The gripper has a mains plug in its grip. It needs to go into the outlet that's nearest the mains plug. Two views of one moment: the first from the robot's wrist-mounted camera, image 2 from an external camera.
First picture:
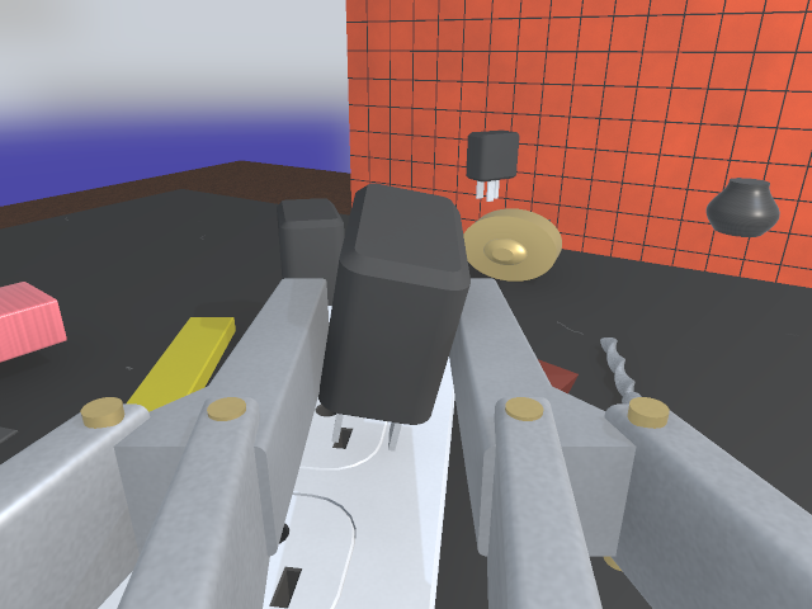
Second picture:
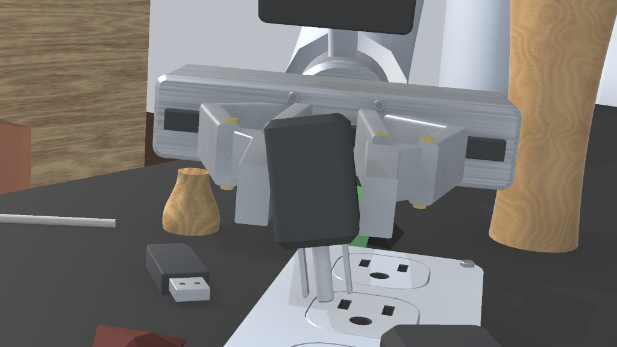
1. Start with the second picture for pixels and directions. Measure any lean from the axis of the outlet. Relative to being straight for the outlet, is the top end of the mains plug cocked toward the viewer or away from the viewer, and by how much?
Away from the viewer, 9°
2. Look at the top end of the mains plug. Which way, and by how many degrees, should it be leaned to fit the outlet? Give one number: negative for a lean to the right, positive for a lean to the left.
-11°
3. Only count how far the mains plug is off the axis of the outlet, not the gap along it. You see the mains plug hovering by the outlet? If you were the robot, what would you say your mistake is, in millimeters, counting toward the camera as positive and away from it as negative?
-3.1 mm
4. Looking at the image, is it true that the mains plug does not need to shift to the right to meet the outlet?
No
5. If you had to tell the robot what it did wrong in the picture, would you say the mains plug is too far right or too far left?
I'd say it's too far left.
